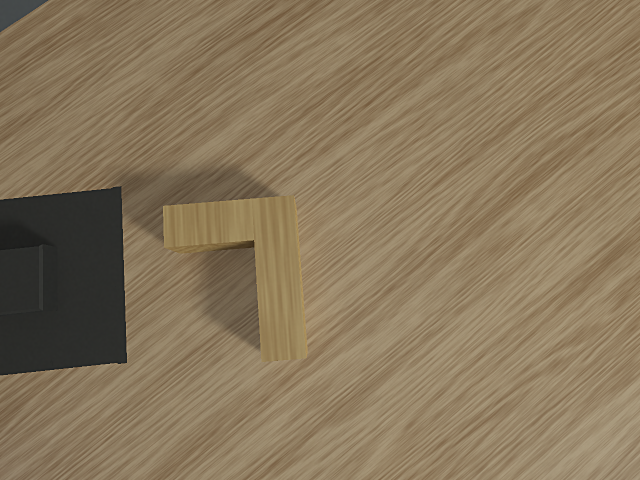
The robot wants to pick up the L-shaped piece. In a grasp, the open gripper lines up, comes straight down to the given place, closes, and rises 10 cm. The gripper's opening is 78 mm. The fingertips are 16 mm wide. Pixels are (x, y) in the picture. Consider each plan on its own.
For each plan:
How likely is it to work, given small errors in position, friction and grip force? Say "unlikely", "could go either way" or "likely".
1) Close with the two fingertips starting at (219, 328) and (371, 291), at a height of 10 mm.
likely
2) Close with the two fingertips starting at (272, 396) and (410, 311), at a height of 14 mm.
unlikely
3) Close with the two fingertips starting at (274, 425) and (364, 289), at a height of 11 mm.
unlikely
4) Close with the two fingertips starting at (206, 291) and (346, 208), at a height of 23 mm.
could go either way
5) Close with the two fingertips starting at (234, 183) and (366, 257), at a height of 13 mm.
unlikely
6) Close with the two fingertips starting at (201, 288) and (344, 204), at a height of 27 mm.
unlikely
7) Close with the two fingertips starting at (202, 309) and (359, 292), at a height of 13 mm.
likely
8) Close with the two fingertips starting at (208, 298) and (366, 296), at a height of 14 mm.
likely
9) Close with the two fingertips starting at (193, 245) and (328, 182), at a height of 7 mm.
unlikely
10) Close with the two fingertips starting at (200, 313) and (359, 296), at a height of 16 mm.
likely
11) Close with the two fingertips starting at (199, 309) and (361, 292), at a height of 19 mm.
likely
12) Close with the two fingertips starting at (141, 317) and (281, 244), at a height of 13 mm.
unlikely
